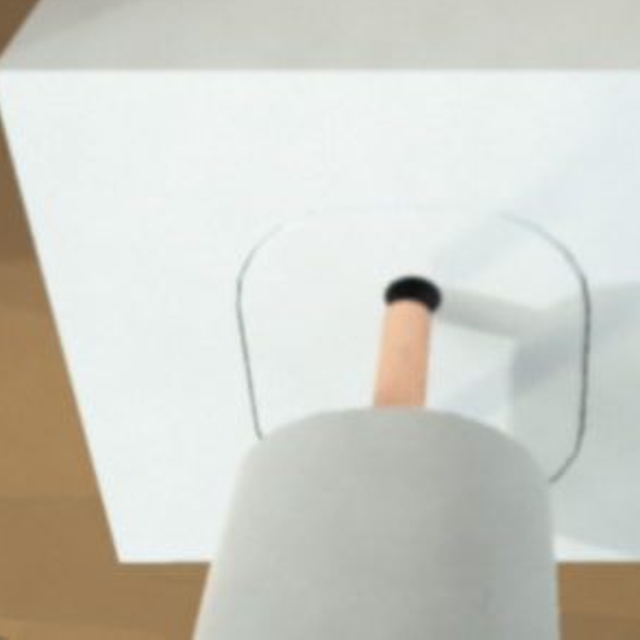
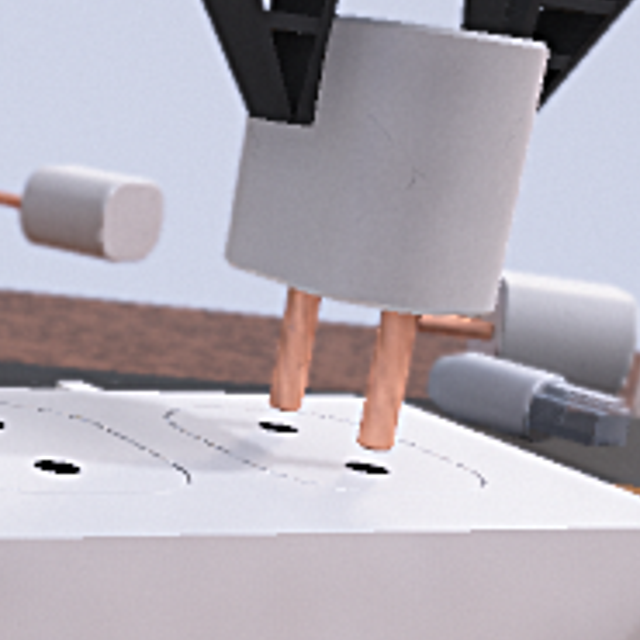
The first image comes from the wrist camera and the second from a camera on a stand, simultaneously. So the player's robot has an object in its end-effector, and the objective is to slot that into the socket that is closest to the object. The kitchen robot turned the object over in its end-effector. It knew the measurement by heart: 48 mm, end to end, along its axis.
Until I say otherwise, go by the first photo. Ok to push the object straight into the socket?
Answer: Yes. It's lined up and straight, so slide it straight in.
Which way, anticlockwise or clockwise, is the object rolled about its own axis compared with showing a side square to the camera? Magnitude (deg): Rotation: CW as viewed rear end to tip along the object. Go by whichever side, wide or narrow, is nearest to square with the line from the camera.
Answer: anticlockwise, 5.7°
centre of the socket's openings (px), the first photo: [416, 372]
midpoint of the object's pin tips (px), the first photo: [411, 391]
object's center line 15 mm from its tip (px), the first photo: [399, 530]
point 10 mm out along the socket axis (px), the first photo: [409, 457]
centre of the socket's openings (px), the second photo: [320, 447]
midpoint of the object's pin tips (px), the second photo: [327, 427]
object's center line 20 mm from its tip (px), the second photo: [357, 267]
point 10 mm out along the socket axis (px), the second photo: [335, 368]
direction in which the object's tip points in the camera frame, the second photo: [-0.13, 0.95, 0.29]
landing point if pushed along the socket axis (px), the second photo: [323, 447]
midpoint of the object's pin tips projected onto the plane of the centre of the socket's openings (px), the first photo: [413, 370]
